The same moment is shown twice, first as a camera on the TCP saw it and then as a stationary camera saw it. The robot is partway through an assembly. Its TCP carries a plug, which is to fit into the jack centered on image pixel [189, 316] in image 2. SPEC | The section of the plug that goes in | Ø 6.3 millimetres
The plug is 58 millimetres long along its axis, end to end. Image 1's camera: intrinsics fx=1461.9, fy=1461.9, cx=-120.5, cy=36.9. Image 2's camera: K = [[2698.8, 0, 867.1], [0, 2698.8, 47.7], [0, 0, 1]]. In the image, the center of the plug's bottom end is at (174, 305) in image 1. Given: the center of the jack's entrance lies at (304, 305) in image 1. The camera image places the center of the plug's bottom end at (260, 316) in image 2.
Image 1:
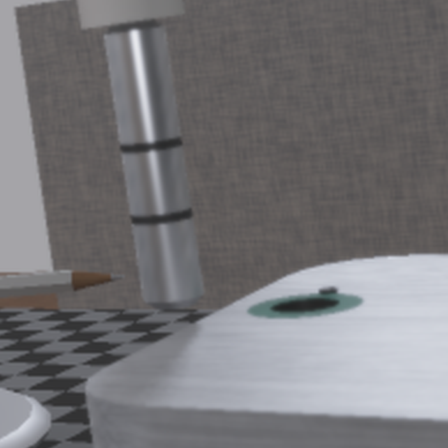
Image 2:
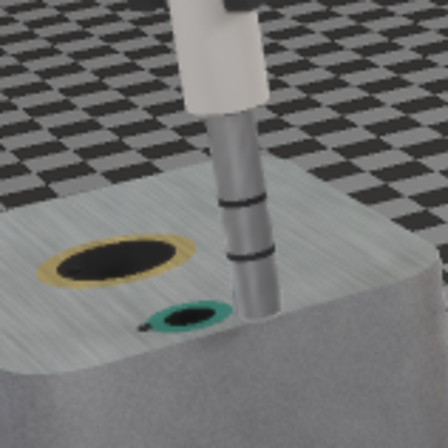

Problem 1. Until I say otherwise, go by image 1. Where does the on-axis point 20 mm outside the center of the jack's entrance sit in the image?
(276, 113)

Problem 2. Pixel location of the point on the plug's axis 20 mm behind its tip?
(146, 115)

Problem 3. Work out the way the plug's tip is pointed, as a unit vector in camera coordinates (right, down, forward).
[0.14, 0.99, -0.01]

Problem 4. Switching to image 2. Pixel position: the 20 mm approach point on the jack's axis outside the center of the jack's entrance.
(167, 177)

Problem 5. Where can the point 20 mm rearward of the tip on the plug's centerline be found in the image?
(239, 175)

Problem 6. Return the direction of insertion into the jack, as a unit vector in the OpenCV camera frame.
[0.08, 0.96, 0.27]

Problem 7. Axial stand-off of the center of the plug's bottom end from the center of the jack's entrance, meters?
0.0015 m

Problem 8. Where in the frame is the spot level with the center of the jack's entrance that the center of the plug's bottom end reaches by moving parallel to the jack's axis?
(262, 327)

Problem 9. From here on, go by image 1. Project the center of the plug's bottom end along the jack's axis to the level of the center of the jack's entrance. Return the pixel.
(176, 319)

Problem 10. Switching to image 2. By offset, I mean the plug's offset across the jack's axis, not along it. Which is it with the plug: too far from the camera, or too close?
Too close to the camera, 9.2 mm.

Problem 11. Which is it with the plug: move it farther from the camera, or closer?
Move it farther from the camera, 9.2 mm.

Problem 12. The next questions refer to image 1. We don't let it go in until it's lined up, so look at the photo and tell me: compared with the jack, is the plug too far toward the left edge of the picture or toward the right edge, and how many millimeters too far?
Toward the left edge, 13.0 mm

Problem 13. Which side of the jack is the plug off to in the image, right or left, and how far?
Left, 13.0 mm
